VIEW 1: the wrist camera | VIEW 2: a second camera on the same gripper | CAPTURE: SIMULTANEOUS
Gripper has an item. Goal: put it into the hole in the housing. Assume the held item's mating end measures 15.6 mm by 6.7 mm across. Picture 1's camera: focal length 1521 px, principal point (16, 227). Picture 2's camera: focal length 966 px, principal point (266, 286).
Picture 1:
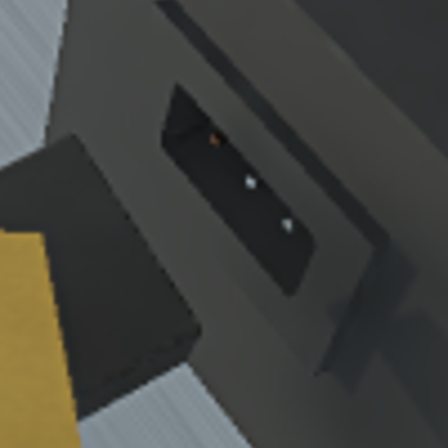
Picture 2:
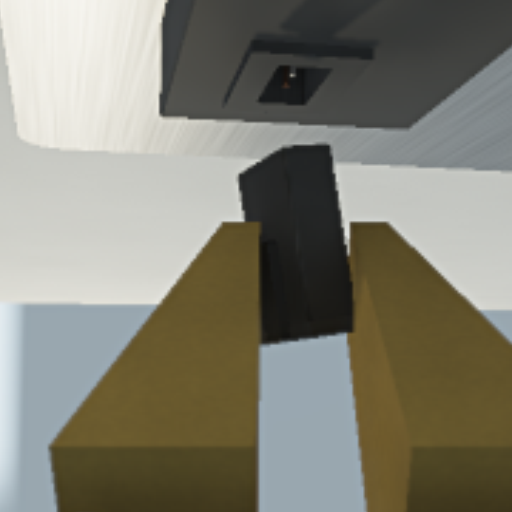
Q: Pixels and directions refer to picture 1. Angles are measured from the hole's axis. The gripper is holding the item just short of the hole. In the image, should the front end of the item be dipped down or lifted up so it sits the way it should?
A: down
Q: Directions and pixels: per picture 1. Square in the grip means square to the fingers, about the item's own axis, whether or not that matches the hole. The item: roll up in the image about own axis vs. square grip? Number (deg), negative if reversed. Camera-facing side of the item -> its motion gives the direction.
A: -23
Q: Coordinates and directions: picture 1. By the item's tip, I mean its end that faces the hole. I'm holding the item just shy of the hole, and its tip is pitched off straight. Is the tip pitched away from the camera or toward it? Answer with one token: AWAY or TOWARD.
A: TOWARD
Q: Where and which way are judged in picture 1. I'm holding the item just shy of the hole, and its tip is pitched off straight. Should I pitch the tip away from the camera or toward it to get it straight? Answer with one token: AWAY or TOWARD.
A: AWAY
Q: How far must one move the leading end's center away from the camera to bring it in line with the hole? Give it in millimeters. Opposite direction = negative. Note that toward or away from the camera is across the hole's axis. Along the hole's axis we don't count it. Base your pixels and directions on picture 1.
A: 2.4
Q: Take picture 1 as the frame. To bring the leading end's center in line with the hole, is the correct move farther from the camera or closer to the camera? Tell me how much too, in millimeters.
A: 2.4 mm farther
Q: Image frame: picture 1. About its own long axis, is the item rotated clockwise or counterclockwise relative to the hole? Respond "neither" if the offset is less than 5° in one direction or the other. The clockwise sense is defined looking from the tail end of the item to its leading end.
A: Clockwise
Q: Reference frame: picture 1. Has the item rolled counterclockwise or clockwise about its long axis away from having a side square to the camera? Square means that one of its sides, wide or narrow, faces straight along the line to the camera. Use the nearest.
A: Counterclockwise
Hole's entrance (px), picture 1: (233, 189)
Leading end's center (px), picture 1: (130, 246)
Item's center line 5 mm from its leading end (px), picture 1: (64, 281)
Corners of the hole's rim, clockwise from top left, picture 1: (175, 78), (318, 241), (292, 303), (158, 144)
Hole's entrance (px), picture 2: (292, 86)
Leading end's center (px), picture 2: (281, 159)
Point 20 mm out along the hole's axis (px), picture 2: (293, 239)
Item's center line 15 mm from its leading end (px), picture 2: (299, 276)
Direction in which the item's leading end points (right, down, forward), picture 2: [-0.15, -0.99, 0.06]
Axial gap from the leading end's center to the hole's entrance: 10.1 mm
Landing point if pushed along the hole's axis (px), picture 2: (281, 81)
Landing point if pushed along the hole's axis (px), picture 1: (254, 190)
